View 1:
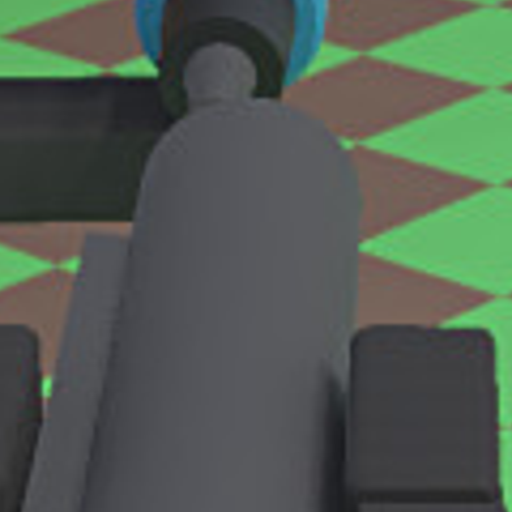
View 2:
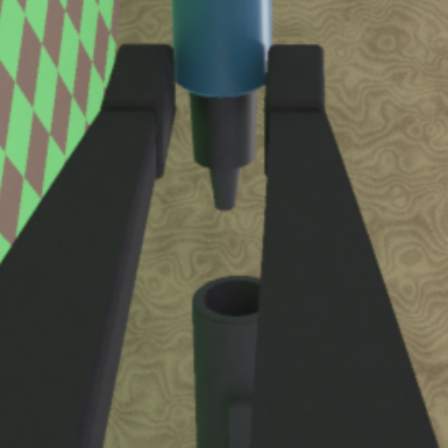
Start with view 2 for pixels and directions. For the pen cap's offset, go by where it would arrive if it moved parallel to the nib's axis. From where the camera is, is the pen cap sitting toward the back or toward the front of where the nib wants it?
back

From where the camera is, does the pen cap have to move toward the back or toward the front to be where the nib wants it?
front

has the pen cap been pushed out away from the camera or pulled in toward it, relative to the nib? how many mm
pushed out away from the camera, 2.9 mm

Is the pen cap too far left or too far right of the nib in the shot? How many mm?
Right, 1.4 mm
